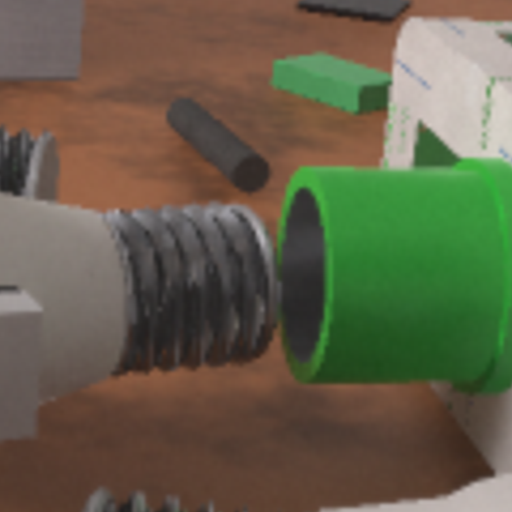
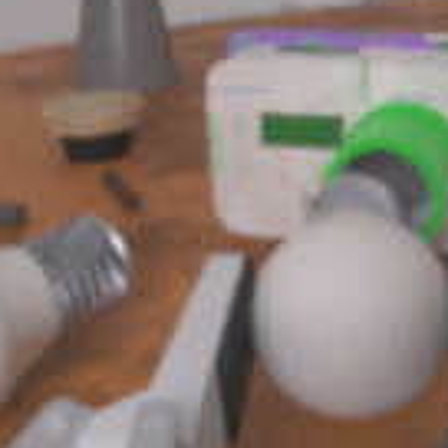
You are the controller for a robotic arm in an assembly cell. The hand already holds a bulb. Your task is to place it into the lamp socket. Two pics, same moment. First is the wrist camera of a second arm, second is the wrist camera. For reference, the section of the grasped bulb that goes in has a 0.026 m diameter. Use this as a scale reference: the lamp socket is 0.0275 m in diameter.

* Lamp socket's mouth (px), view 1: (302, 275)
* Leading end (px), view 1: (245, 282)
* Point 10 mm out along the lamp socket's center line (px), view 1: (239, 274)
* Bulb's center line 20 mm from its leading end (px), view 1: (128, 292)
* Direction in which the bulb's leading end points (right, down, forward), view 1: [0.87, -0.07, 0.48]
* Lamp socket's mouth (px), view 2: (382, 198)
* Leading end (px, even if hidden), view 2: (355, 219)
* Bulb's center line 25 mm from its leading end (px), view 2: (354, 259)
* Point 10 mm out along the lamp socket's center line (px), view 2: (373, 212)
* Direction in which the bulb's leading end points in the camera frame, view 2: [0.00, -0.37, 0.93]
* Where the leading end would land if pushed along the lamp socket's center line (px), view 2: (362, 208)
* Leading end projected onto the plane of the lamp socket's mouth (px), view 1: (292, 282)
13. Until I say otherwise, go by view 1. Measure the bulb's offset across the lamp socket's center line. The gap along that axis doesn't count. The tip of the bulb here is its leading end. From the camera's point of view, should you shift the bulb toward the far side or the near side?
The near side
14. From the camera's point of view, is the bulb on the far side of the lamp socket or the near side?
The far side
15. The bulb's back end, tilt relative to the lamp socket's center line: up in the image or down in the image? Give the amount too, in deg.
4° down
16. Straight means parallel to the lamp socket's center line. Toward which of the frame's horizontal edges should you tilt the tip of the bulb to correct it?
Toward the bottom edge
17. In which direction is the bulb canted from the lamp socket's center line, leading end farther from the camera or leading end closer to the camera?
Farther
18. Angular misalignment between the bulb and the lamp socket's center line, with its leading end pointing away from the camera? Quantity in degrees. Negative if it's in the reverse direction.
14
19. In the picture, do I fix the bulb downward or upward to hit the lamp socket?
Fix it upward in the picture.
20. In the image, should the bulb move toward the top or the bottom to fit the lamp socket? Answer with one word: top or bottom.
top
